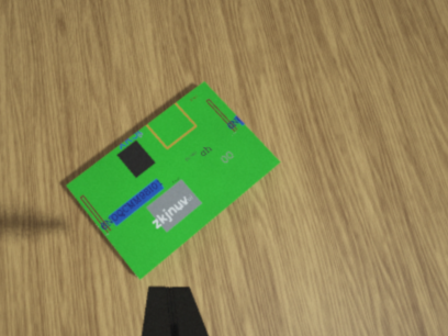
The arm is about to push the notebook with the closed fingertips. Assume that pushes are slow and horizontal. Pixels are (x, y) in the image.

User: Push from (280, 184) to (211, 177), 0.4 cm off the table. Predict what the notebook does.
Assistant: It slides, and turns counterclockwise by about 15° (seen from above).
